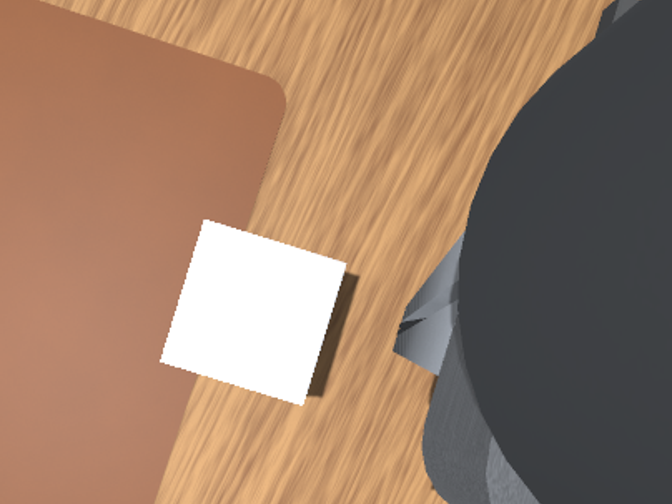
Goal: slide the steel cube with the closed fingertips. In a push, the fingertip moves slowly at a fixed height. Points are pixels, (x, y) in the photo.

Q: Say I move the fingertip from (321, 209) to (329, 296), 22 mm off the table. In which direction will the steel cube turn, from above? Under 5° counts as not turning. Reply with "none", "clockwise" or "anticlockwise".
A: clockwise
